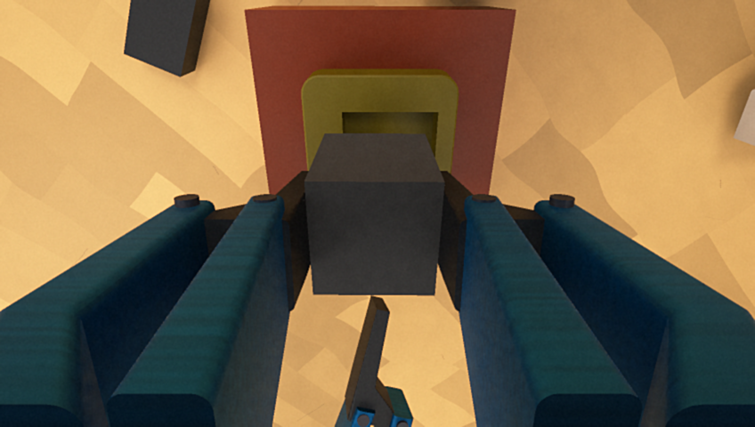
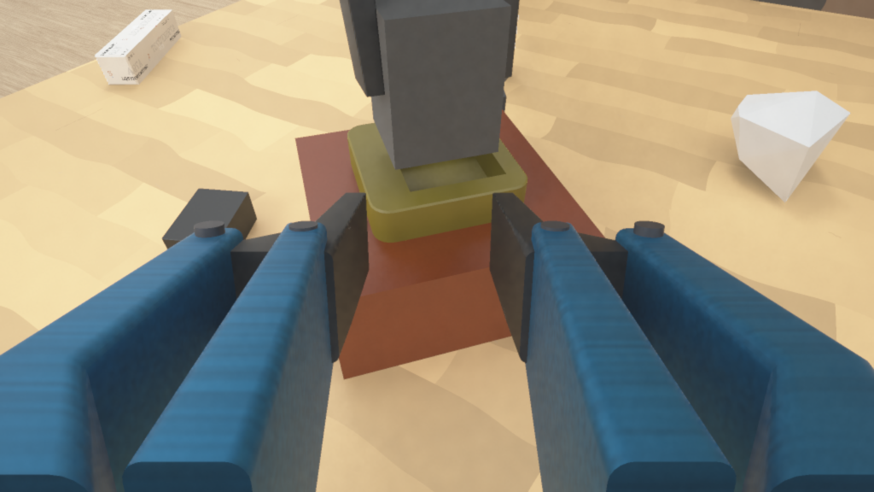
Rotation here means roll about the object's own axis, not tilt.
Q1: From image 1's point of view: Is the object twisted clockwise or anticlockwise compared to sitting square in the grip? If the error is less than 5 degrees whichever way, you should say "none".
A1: none
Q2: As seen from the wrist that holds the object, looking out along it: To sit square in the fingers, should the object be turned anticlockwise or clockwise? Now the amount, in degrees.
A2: 0 degrees
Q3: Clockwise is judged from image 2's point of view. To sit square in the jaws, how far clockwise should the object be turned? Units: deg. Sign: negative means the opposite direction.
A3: 0
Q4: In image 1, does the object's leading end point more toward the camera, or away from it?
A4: away
